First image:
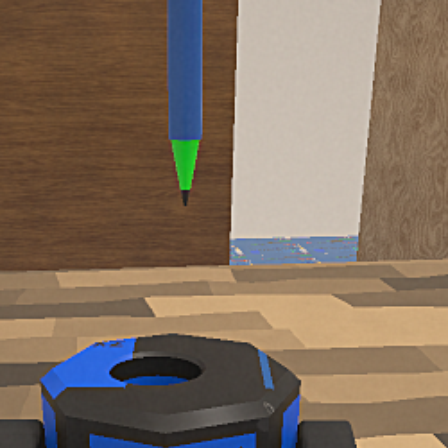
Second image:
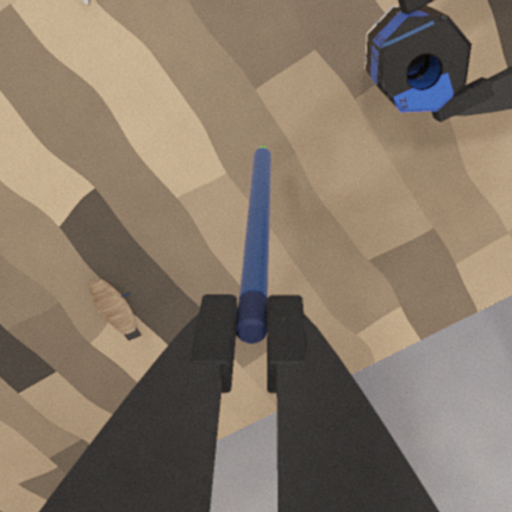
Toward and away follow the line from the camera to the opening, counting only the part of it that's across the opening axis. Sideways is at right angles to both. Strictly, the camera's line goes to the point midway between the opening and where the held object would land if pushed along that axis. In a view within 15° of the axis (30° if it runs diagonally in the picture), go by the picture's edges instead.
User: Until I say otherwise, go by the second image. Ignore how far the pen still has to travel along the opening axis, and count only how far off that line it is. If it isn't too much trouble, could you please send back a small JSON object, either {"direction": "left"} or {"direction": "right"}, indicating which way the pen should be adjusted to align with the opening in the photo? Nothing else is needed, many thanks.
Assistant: {"direction": "right"}
